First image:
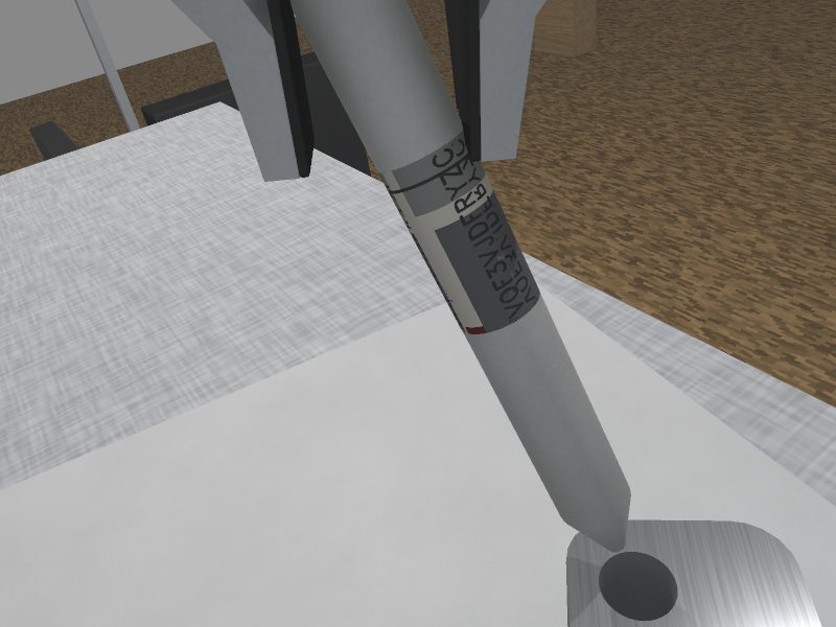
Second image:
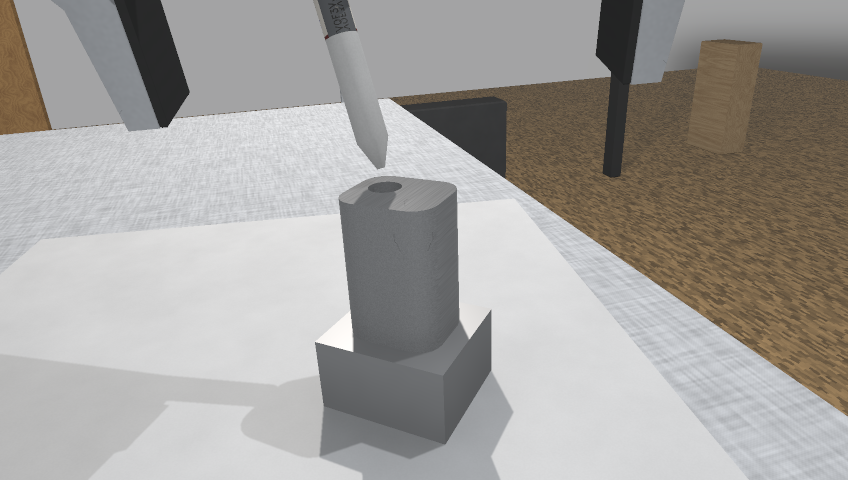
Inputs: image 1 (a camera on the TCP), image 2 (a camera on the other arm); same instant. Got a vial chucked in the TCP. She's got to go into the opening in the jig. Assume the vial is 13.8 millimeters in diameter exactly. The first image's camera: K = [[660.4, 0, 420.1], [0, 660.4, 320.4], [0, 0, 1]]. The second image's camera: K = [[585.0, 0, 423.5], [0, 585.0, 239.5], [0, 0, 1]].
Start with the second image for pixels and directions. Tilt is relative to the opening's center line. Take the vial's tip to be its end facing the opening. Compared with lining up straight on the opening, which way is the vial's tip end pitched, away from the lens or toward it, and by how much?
Toward the lens, 17°
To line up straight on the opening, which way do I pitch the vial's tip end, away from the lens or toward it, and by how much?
Away from the lens, 17°
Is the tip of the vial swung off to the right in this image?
Yes.
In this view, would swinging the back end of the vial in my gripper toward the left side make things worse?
Yes
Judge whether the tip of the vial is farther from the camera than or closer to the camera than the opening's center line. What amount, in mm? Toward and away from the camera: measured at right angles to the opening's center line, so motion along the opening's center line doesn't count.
Farther, 5 mm
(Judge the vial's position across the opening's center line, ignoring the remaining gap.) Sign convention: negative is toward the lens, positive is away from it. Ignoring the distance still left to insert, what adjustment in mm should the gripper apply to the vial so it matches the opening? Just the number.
-5
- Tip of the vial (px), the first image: [616, 545]
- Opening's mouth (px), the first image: [637, 584]
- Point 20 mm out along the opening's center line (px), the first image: [643, 520]
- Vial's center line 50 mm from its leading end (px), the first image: [514, 338]
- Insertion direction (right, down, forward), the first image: [0.14, 0.79, 0.59]
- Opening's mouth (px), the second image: [385, 187]
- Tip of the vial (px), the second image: [381, 168]
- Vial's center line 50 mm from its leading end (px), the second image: [346, 51]
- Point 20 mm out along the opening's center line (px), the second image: [381, 140]
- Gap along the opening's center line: 7 mm
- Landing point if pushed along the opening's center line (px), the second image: [382, 183]
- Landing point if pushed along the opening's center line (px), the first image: [615, 564]
